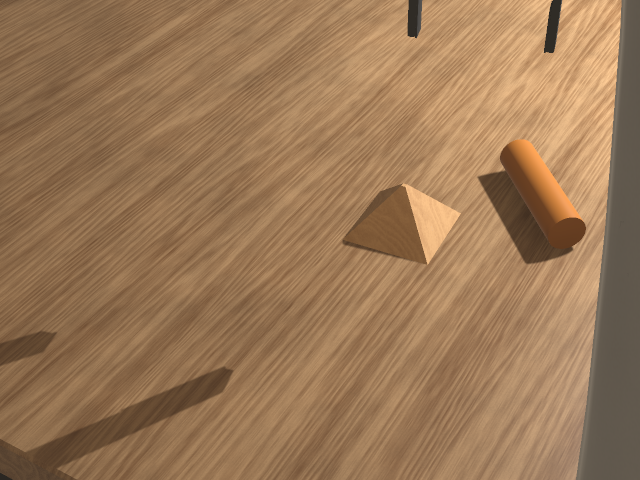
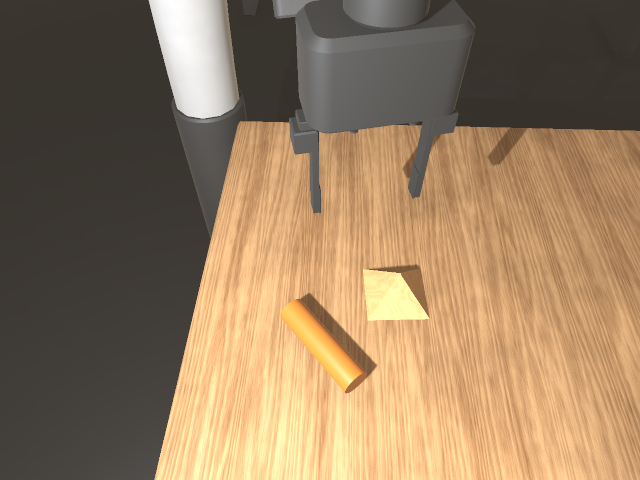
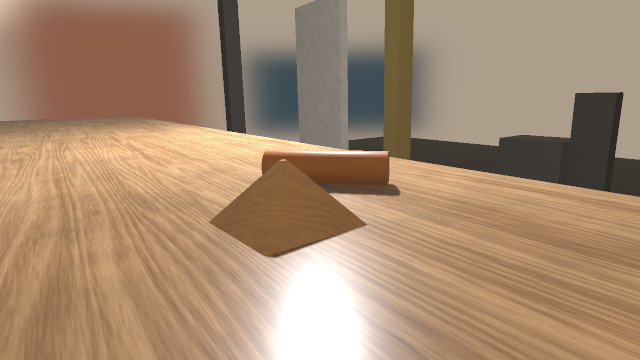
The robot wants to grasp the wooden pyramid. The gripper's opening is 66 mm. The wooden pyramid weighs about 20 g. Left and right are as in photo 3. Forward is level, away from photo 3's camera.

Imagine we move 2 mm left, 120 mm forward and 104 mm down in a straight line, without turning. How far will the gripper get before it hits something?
All the way
